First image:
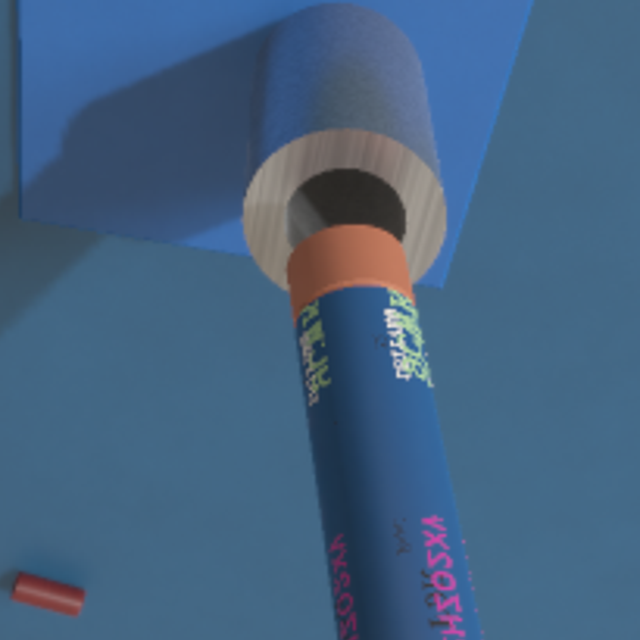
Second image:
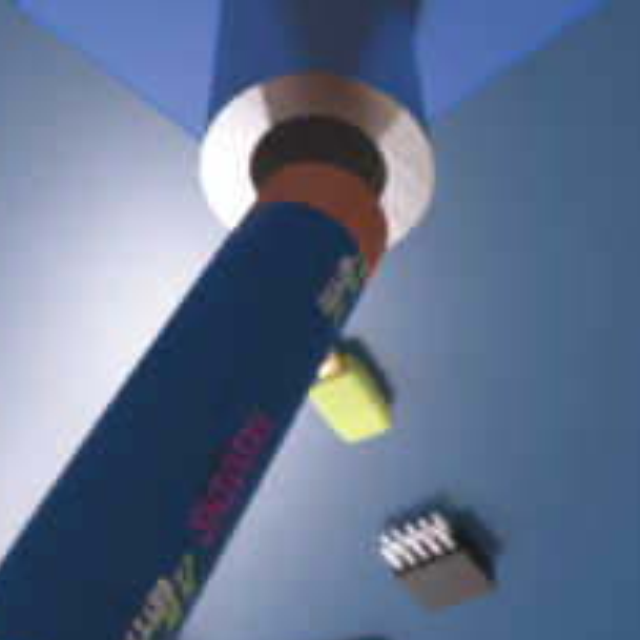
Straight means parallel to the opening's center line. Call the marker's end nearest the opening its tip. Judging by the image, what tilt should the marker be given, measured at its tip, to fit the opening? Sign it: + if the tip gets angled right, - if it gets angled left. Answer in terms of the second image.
-17°
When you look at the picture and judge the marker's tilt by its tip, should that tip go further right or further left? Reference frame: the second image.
The tip should go further left.
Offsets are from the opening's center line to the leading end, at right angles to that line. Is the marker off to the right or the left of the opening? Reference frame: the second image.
It's off to the right.
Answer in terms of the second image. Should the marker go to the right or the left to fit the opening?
It should go to the left.
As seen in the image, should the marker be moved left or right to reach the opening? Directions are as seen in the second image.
Left
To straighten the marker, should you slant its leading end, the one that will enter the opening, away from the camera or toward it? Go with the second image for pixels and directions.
toward
